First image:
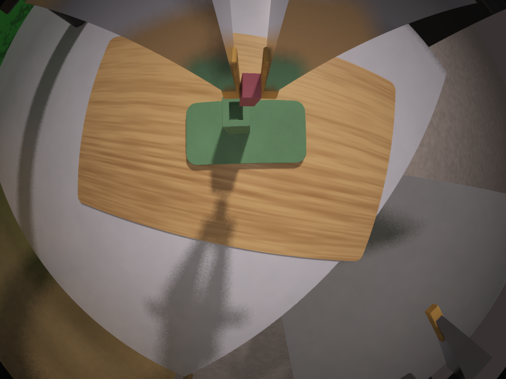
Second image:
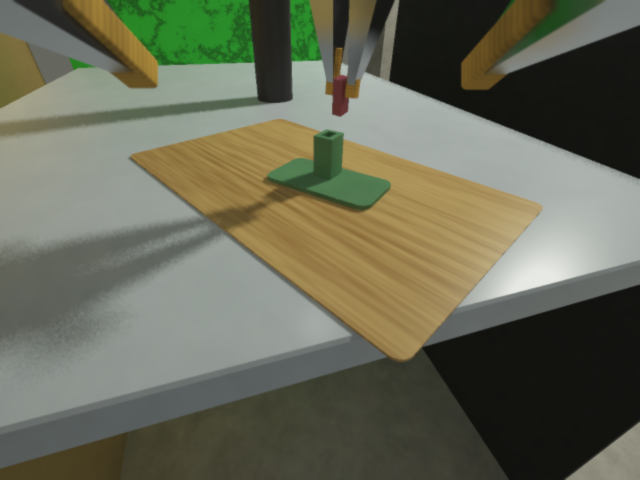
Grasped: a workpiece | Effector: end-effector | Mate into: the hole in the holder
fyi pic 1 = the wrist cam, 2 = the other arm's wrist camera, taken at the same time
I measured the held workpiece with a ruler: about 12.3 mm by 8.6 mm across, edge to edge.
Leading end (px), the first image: (246, 96)
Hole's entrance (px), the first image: (235, 110)
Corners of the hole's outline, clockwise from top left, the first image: (228, 102), (242, 101), (242, 119), (228, 120)
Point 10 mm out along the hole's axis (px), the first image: (234, 107)
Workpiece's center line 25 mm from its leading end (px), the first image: (251, 87)
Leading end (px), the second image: (339, 113)
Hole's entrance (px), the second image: (328, 134)
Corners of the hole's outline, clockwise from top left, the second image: (320, 135), (328, 131), (337, 133), (329, 137)
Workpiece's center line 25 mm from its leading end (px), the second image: (341, 82)
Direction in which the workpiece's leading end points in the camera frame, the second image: [-0.01, 0.70, 0.72]
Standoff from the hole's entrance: 17.9 mm
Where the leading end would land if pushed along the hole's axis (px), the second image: (339, 134)
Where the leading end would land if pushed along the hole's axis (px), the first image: (247, 104)
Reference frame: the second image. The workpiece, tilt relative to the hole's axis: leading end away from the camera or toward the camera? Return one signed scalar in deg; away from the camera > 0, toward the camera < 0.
9.6
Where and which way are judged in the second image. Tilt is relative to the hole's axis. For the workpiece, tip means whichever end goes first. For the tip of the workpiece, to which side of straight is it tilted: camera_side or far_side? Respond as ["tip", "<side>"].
["tip", "far_side"]
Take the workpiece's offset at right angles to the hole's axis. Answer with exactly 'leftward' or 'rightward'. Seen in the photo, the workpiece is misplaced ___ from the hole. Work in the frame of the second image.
rightward
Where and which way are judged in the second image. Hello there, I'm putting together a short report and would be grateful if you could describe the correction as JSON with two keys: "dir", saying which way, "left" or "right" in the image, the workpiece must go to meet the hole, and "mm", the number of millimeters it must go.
{"dir": "left", "mm": 9.0}
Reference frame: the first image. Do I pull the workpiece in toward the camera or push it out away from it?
Pull it in toward the camera, 3.2 mm.
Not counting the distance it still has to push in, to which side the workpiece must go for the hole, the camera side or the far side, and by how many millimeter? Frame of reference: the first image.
To the camera side, 3.2 mm.
